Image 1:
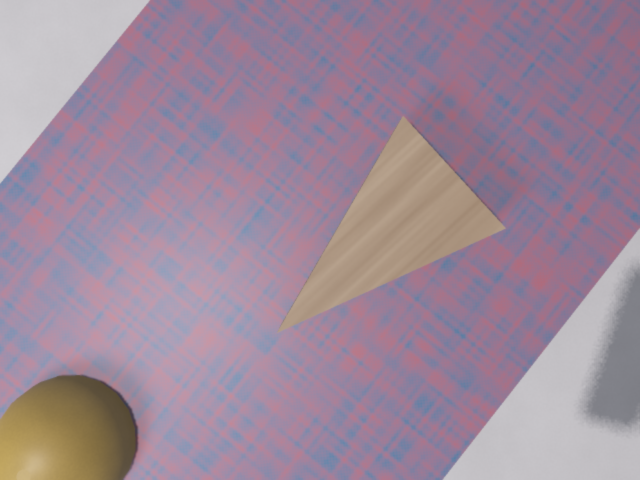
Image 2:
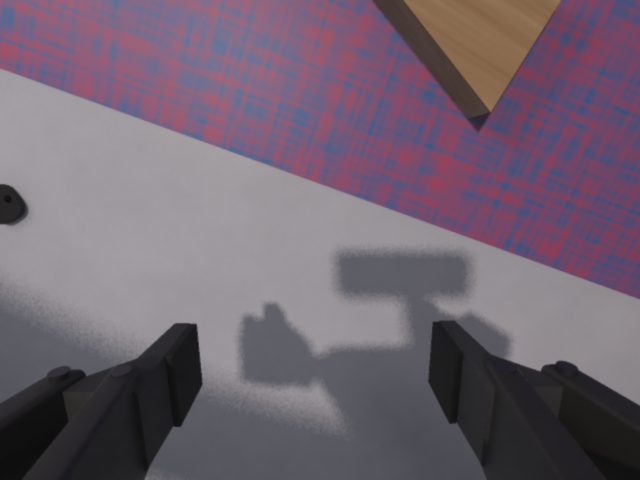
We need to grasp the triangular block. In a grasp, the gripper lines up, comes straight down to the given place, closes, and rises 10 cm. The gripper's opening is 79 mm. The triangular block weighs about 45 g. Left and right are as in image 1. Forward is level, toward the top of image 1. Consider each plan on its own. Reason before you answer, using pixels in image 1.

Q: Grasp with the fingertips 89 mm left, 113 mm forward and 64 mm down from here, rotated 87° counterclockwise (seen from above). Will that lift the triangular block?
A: Open fingertips: (335, 168) and (502, 236)
Their height above the table: 14 mm
Way in: clear.
The fingers overlap it by 10 mm from their tips.
Width at the pads: 61 mm
Once gripped, the pads press on it head-on.
Weight: about 45 g
Center of mass: (390, 226), 18 mm horizontally from the middle of where it's gripped
The pads can hold that.
Answer: Yes

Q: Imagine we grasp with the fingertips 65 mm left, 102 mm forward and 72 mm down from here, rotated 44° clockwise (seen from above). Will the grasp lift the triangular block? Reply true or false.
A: Open fingertips: (390, 268) and (543, 188)
Their height above the table: 6 mm
Way in: a finger hits the triangular block at (399, 276).
Answer: false

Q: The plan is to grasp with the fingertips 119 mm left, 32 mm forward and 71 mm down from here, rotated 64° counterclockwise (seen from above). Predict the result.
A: Open fingertips: (285, 323) and (411, 446)
Their height above the table: 6 mm
Way in: a finger hits the triangular block at (281, 330).
Answer: A finger hits the triangular block on the way in.

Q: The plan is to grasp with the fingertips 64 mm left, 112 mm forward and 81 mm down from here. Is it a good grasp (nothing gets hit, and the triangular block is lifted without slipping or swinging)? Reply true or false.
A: Open fingertips: (437, 287) and (488, 130)
Their height above the table: -4 mm
Way in: a finger hits the table at (415, 283).
Answer: false
